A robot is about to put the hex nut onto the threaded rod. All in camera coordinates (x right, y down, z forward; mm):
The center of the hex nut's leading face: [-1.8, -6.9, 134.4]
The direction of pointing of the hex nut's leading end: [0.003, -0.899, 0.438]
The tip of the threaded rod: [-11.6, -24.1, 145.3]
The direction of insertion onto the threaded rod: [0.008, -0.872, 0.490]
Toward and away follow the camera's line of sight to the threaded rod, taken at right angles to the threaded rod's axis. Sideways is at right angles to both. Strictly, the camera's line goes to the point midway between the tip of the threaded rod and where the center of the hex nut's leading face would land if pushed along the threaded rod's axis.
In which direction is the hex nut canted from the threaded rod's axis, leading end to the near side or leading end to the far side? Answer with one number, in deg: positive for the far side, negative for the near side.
-3

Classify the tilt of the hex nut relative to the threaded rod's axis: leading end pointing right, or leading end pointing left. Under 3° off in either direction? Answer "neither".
neither

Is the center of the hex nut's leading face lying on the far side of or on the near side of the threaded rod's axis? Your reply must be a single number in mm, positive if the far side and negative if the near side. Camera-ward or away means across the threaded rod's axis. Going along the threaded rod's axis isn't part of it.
-1.8

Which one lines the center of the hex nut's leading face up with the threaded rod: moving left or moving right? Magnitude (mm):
Left, 9.8 mm
